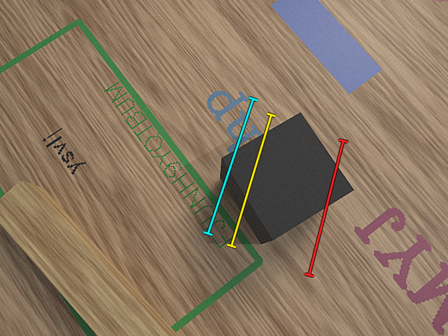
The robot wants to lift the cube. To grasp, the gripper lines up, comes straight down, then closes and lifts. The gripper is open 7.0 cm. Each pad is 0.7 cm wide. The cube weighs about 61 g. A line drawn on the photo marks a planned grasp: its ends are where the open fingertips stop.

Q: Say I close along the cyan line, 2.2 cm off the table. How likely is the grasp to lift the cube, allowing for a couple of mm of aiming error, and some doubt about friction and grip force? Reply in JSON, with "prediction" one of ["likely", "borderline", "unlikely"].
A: {"prediction": "unlikely"}
